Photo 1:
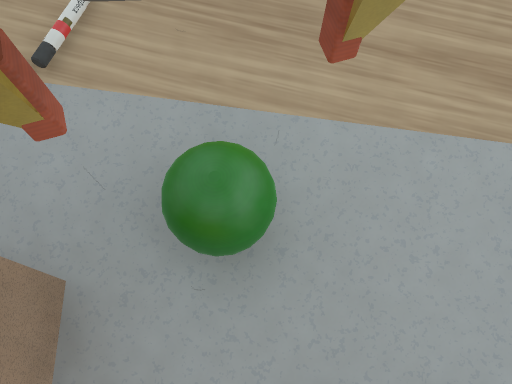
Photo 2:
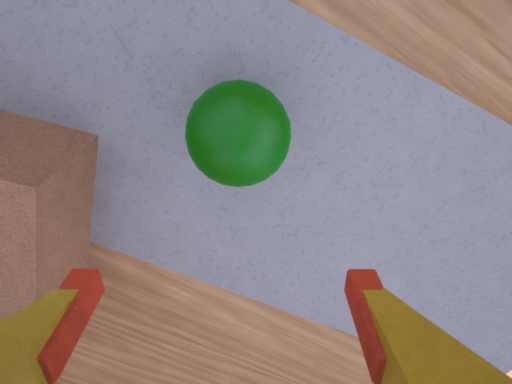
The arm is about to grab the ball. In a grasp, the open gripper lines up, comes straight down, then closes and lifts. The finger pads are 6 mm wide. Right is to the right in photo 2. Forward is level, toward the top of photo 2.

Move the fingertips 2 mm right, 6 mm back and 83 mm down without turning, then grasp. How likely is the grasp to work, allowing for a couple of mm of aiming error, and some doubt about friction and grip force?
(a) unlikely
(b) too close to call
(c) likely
a

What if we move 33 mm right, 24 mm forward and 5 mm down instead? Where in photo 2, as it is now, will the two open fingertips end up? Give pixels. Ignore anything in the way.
(210, 204) and (469, 204)

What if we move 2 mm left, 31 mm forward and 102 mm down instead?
(162, 95) and (303, 95)

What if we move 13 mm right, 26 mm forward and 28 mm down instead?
(156, 163) and (374, 163)

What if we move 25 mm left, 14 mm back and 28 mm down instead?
(73, 257) and (260, 258)

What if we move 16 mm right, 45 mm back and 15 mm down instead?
(179, 339) and (362, 340)

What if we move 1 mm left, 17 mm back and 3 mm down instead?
(114, 311) and (334, 311)

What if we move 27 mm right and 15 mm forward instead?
(189, 238) and (449, 238)

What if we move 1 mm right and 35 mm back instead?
(126, 357) and (335, 357)
